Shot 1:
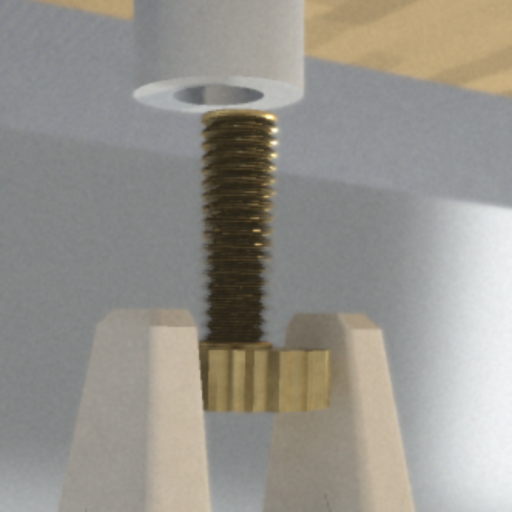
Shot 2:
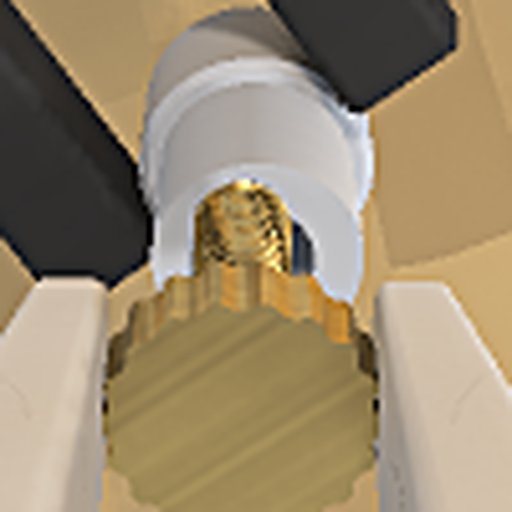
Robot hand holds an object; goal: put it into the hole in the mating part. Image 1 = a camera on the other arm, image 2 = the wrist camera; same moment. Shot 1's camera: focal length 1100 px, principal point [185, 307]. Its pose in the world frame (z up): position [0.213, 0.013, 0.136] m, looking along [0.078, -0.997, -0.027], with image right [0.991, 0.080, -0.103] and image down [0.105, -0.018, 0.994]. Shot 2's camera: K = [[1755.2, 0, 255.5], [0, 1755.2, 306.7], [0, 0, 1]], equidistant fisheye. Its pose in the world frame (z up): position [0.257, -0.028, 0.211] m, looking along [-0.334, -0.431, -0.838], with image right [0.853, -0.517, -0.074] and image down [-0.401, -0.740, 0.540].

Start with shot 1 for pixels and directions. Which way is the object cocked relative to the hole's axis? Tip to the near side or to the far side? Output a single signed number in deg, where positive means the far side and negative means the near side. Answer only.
-1

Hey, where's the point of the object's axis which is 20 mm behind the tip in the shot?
[233, 381]

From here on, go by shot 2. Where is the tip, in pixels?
[242, 222]

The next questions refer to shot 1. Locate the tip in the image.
[239, 115]

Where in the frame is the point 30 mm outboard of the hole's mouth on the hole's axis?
[217, 479]

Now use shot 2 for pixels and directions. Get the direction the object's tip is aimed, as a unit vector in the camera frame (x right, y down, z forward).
[0.00, -0.51, 0.86]

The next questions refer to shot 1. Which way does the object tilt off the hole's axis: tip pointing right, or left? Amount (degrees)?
right, 1°

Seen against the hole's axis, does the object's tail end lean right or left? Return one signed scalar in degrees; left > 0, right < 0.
1

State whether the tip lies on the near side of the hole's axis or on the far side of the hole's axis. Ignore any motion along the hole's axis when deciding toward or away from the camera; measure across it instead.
near side

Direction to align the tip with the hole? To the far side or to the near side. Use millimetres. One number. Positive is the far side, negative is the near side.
3.6

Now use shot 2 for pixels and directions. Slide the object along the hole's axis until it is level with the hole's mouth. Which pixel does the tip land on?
[242, 205]

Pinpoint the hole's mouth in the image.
[257, 260]

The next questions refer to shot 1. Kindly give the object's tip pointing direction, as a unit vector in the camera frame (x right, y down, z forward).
[0.02, -1.00, 0.01]

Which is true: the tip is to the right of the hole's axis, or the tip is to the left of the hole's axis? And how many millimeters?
right, 1.6 mm

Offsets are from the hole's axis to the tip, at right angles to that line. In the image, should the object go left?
Yes

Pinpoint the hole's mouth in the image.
[218, 96]

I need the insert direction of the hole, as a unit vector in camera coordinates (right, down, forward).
[0.00, -1.00, 0.03]

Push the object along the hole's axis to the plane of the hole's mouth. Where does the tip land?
[239, 85]

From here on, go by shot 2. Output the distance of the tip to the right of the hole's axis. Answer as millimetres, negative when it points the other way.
-0.9

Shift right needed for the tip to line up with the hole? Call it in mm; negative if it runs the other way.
0.9
